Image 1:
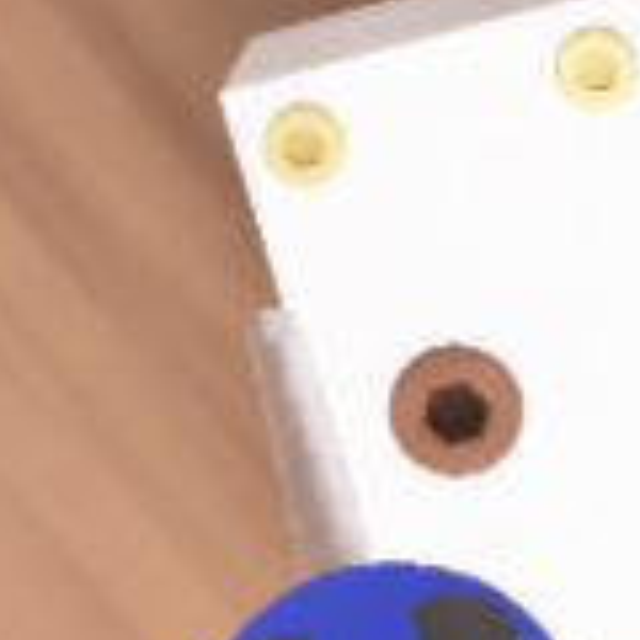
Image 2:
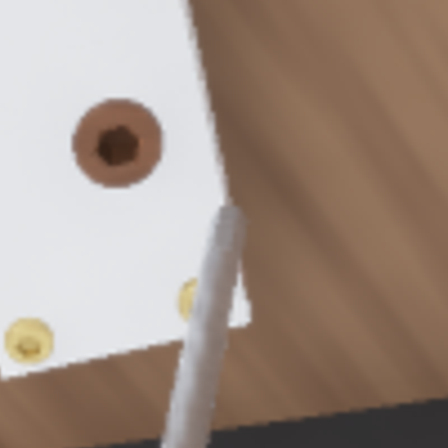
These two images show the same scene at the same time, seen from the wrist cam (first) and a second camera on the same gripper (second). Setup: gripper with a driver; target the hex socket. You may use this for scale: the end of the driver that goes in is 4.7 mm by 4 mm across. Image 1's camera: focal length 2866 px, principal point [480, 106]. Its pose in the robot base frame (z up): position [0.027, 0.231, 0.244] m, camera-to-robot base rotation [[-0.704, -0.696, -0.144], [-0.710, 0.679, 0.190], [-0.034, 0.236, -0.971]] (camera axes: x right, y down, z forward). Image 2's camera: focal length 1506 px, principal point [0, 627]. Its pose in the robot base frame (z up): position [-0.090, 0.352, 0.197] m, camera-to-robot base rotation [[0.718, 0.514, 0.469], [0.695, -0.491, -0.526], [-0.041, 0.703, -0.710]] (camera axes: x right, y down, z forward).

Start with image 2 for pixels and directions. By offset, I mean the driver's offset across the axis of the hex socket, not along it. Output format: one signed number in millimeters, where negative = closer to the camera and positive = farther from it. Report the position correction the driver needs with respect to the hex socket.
-10
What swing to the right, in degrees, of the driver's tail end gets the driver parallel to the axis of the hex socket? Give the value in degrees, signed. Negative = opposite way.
10
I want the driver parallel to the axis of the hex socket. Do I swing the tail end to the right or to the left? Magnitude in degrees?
10° right
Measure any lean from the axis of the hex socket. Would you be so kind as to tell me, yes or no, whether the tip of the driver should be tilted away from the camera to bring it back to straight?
Yes
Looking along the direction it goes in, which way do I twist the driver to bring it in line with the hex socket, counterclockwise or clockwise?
Twist it 11° counterclockwise.
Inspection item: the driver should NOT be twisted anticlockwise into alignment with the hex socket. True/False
False
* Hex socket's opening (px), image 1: [455, 416]
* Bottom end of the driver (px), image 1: [276, 331]
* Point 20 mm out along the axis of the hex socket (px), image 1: [444, 507]
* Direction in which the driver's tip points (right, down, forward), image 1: [-0.14, -0.18, 0.97]
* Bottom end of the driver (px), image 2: [229, 219]
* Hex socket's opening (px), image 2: [118, 148]
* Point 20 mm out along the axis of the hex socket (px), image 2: [120, 233]
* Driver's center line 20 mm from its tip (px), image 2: [210, 314]
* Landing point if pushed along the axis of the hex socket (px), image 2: [228, 207]
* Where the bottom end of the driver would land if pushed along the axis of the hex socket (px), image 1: [280, 320]
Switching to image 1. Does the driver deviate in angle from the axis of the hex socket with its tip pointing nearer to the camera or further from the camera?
Further
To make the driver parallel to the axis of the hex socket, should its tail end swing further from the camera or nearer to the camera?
Further
